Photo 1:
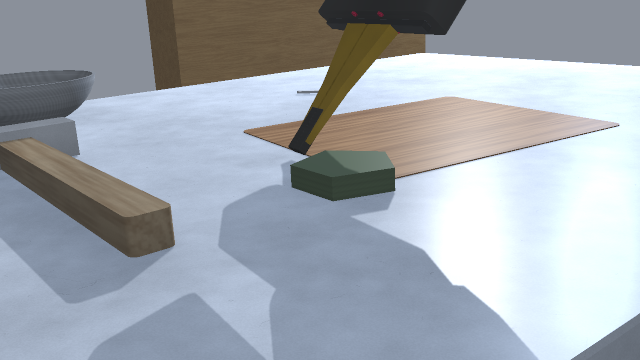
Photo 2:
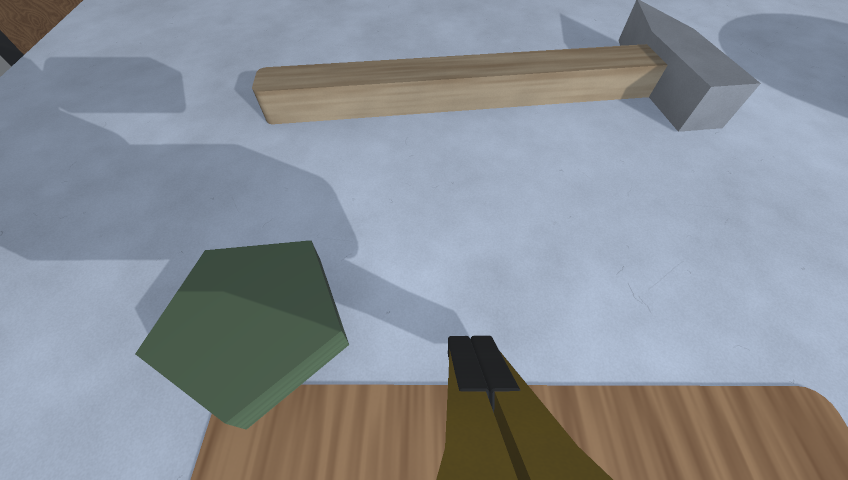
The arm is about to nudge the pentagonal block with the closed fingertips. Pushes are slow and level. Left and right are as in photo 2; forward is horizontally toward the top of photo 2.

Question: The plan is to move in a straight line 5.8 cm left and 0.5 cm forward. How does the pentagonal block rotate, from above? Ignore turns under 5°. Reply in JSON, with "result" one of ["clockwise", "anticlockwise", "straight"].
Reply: {"result": "straight"}
